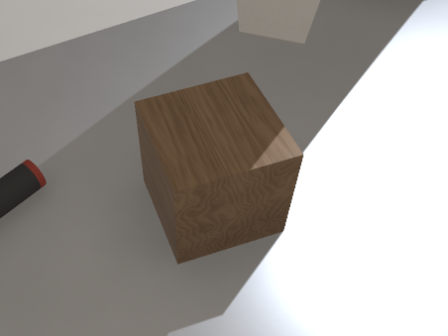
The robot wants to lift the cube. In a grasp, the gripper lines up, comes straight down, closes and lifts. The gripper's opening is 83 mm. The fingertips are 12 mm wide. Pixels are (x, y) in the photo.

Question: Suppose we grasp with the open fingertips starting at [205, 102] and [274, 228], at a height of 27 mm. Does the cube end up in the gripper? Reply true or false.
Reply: true
